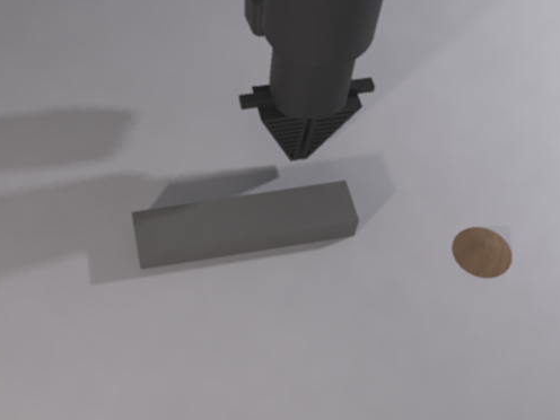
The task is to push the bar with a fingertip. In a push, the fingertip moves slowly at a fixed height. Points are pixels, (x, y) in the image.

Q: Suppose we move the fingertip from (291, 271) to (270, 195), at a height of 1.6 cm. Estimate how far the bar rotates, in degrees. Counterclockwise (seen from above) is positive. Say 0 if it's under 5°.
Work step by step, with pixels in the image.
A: In the image, it goes mostly up.
The center of mass is at (244, 224).
The push's line passes right of the center of mass.
Pushing up, right of the center of mass, turns it counterclockwise.
Answer: 28
